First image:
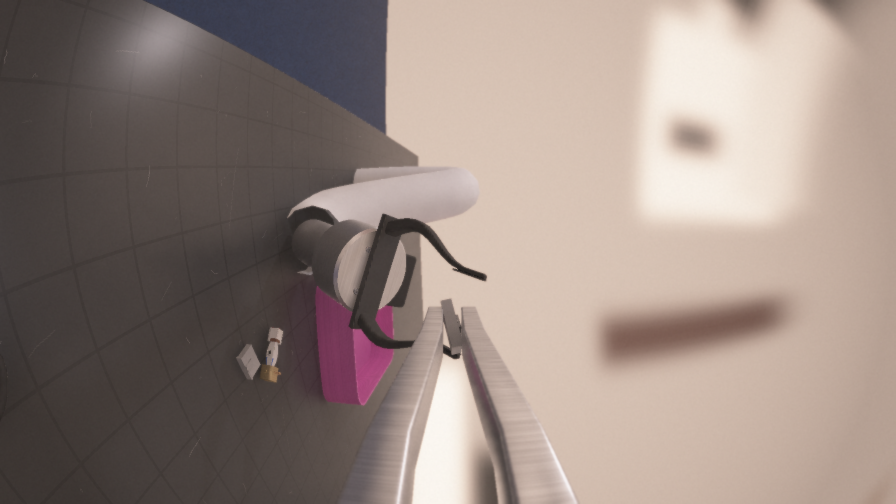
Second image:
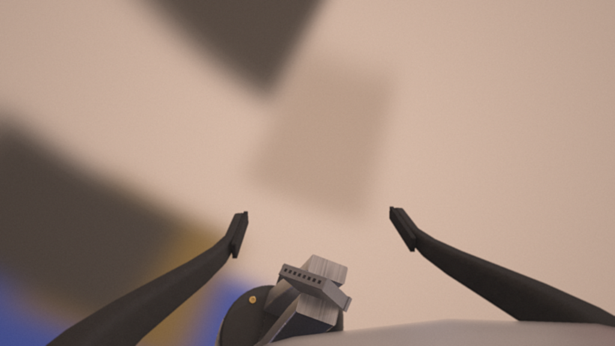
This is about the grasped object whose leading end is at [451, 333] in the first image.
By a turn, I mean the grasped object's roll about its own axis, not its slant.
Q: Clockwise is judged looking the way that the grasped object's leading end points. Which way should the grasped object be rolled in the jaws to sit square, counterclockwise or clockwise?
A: Clockwise
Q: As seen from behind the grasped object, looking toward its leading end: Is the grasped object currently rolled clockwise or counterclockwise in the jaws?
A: Counterclockwise
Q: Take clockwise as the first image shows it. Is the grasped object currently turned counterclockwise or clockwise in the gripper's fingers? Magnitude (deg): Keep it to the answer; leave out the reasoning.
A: Counterclockwise, 13.3 deg
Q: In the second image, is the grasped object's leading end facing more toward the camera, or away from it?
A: Toward
